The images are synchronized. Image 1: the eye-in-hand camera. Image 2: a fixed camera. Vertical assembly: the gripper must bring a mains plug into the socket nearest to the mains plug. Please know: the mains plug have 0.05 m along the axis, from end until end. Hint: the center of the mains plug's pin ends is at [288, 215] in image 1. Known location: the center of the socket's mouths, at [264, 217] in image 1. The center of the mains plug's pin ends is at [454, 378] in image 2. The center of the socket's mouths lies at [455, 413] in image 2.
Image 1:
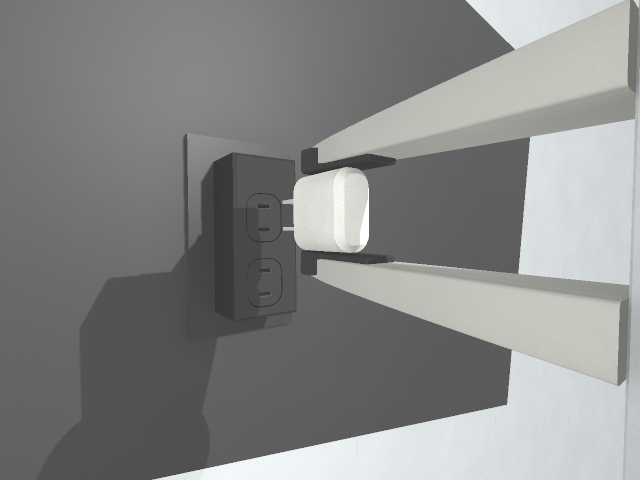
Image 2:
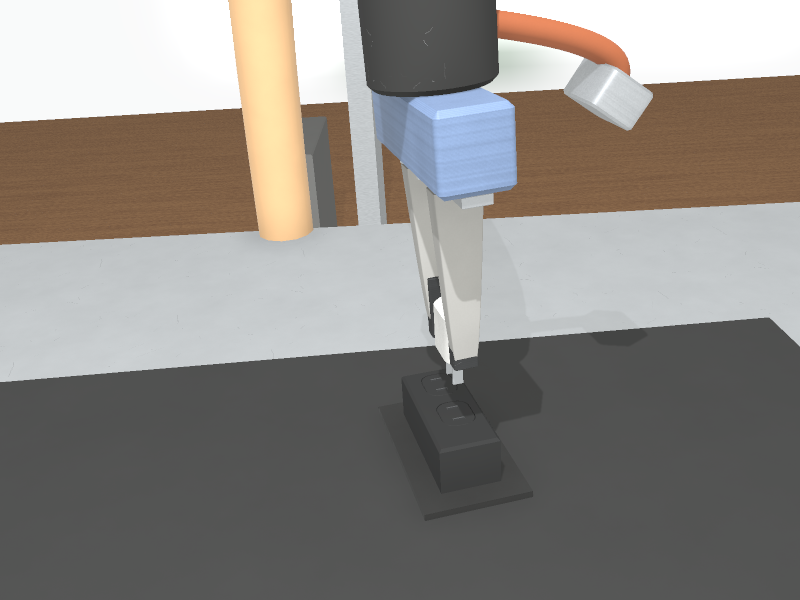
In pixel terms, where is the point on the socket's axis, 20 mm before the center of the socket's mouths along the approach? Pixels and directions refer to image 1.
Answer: [282, 216]
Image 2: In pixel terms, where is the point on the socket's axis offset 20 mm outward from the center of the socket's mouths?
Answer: [454, 385]
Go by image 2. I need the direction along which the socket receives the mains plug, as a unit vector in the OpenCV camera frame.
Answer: [0.06, 0.89, 0.44]
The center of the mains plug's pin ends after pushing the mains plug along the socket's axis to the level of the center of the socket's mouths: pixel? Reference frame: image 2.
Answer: [455, 413]
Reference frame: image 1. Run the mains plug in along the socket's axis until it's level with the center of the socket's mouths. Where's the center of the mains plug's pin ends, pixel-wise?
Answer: [264, 217]
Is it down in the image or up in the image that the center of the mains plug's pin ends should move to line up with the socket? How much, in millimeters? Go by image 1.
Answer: 0 mm
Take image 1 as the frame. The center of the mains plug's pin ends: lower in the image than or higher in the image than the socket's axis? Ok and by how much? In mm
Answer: 0 mm
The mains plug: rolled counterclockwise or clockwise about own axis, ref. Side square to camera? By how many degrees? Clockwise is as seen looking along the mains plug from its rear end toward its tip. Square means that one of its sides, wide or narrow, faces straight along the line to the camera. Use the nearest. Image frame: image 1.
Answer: clockwise, 6 degrees
